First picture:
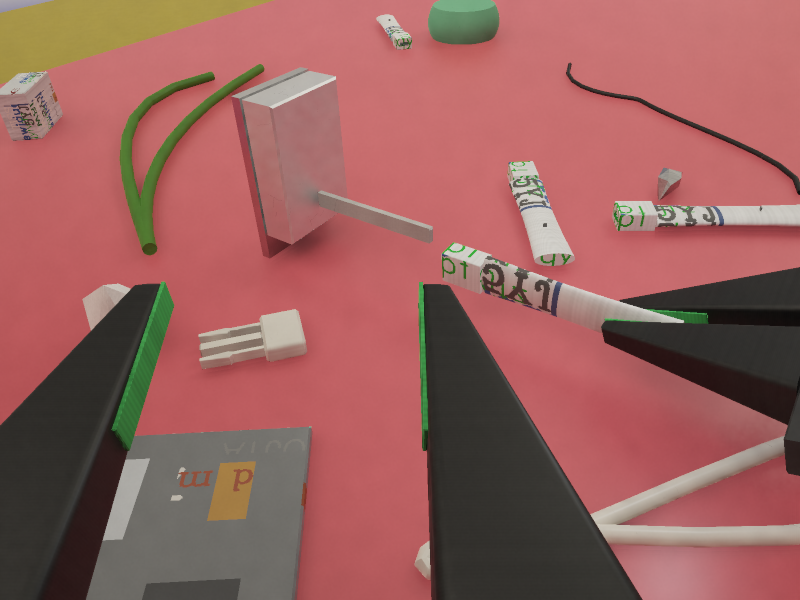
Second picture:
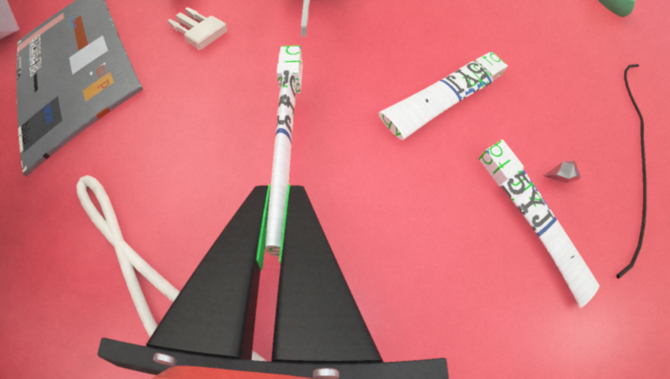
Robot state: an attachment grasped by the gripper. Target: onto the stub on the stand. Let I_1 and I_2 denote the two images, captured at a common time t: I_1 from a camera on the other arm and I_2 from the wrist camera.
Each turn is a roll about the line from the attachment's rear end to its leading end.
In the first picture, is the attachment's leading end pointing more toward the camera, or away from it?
away
